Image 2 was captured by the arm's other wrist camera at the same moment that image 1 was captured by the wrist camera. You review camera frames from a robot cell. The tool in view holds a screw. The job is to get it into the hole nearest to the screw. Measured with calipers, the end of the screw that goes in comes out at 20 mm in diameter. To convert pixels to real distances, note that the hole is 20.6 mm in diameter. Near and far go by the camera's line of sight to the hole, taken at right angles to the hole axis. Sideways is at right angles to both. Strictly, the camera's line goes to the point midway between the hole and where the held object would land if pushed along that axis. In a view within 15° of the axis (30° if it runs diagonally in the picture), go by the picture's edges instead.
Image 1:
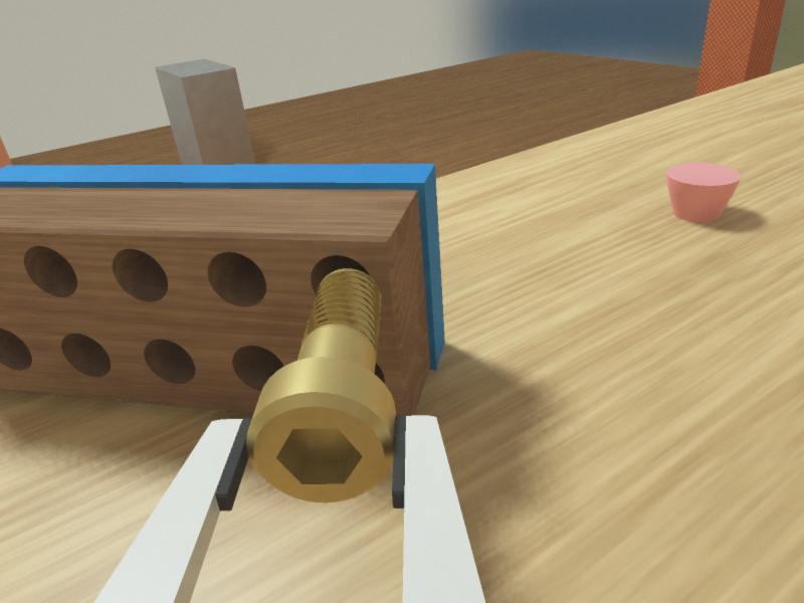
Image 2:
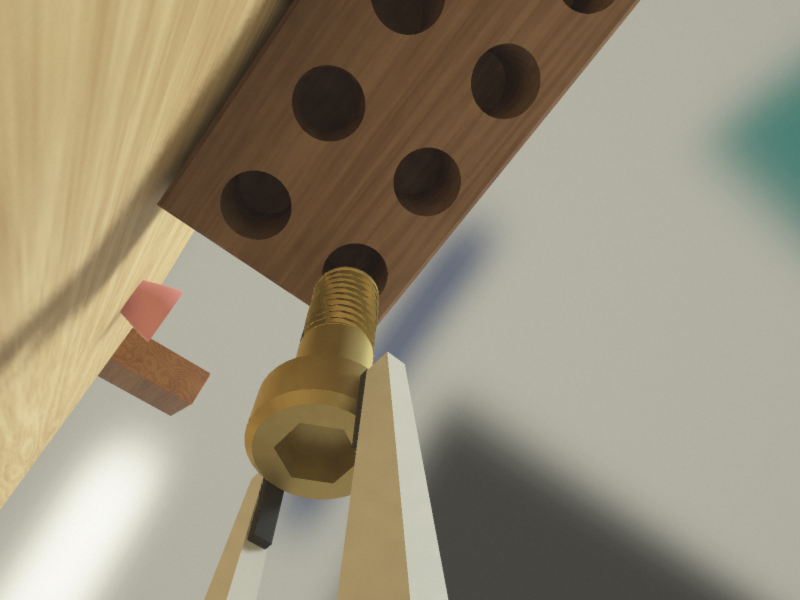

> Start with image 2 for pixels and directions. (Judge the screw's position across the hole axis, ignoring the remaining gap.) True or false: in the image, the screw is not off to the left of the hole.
False

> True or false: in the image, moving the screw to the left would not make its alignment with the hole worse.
False

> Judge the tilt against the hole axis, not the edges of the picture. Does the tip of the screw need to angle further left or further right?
Further left

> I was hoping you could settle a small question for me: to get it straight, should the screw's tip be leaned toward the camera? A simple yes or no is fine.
No

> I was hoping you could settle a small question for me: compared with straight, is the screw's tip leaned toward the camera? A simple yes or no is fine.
Yes

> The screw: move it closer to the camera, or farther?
Closer
